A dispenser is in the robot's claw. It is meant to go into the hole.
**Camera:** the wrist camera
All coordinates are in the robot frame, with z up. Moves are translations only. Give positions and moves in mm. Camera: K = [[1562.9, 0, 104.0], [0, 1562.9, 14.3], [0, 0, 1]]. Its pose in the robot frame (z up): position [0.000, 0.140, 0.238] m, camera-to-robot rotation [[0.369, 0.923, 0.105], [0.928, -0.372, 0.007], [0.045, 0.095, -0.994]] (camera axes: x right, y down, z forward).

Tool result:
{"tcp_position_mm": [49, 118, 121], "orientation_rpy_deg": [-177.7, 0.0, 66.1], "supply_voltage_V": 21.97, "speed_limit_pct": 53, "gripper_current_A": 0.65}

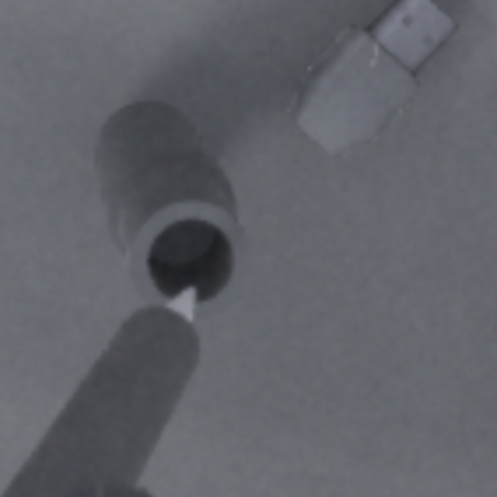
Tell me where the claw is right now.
[49, 118, 121]
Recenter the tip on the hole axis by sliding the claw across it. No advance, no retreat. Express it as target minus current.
[-3, 1, 0]
